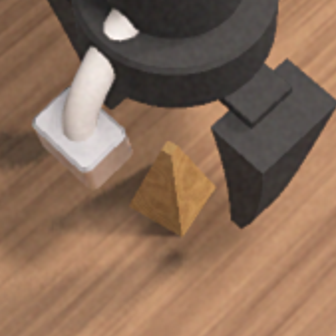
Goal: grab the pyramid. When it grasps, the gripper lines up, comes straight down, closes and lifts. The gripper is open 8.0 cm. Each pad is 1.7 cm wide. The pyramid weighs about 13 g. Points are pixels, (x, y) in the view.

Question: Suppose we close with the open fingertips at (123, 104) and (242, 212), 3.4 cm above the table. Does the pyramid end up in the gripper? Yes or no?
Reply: Yes
